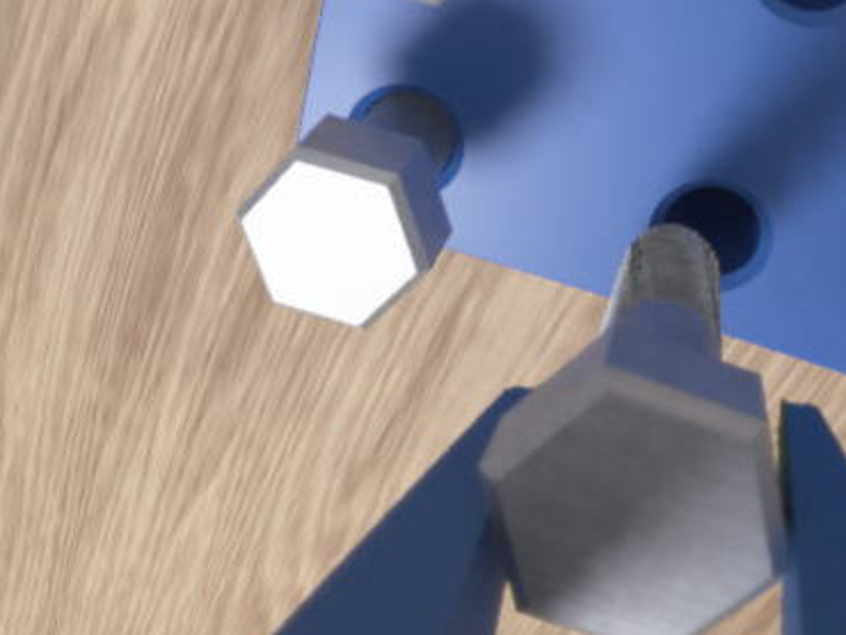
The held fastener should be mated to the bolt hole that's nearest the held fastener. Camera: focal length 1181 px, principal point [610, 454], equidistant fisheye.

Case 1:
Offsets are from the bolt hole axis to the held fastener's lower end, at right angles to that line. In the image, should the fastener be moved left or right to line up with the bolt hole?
Right
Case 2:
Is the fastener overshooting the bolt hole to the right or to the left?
left
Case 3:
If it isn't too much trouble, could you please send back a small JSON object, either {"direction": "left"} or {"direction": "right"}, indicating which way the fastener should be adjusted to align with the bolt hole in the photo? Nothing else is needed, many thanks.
{"direction": "right"}
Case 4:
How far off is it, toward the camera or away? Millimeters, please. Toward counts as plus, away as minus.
-4.6 mm
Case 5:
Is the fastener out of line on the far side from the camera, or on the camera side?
On the far side from the camera, 4.6 mm.
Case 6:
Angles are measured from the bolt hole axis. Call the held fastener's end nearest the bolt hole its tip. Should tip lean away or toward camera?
toward
